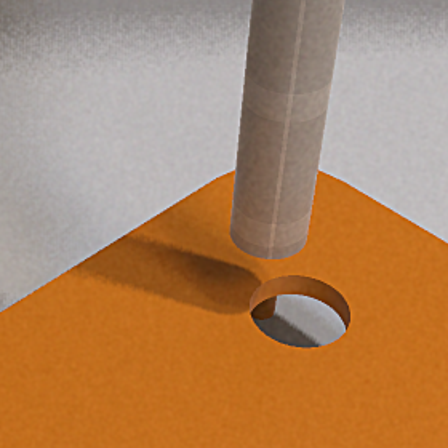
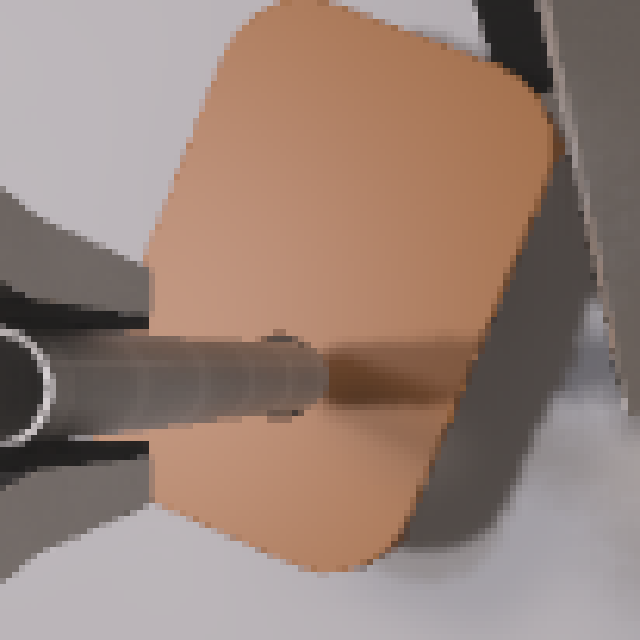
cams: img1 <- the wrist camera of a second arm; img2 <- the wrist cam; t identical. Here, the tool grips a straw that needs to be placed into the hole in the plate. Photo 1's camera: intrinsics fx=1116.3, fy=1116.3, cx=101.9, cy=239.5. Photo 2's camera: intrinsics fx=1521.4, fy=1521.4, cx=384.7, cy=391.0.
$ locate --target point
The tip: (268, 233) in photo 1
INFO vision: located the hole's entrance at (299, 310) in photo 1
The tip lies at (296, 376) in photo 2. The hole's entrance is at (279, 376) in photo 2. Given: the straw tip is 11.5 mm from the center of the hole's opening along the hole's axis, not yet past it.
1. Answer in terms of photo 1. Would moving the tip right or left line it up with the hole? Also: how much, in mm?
right, 5.5 mm
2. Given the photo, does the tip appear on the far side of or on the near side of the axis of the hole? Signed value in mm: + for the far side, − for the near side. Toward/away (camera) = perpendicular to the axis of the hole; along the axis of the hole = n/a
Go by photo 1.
1.2
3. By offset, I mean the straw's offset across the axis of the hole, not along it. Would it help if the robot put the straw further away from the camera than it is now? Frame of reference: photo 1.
No
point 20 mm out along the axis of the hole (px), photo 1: (320, 193)
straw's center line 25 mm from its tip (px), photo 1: (289, 64)
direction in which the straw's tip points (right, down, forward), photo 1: [0.00, 0.75, 0.66]
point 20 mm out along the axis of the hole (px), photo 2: (242, 376)
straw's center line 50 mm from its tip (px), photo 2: (188, 380)
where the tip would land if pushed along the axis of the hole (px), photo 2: (315, 377)
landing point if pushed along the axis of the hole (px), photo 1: (259, 297)
